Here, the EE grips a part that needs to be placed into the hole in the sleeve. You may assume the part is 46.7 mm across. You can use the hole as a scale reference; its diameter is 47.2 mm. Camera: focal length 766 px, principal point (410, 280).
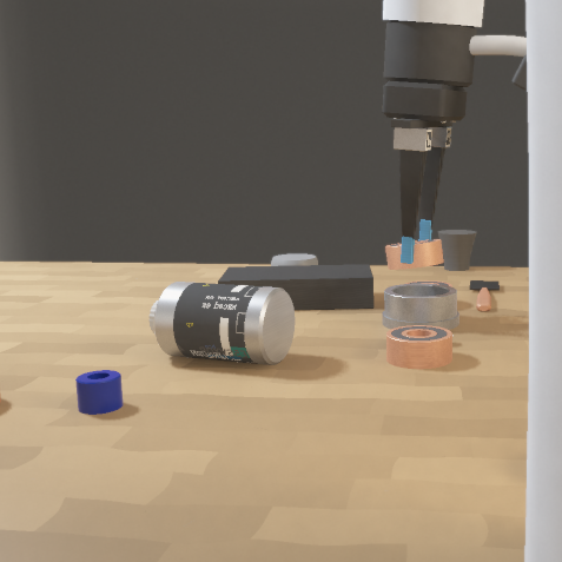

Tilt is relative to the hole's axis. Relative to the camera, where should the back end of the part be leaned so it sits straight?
Toward the camera

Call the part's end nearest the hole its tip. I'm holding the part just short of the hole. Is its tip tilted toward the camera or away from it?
Toward the camera.

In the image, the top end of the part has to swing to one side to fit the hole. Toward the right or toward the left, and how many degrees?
Toward the right, 7°

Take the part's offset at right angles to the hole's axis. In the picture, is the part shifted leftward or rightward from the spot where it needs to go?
It's shifted leftward.

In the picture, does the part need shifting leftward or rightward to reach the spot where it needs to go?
It needs shifting rightward.
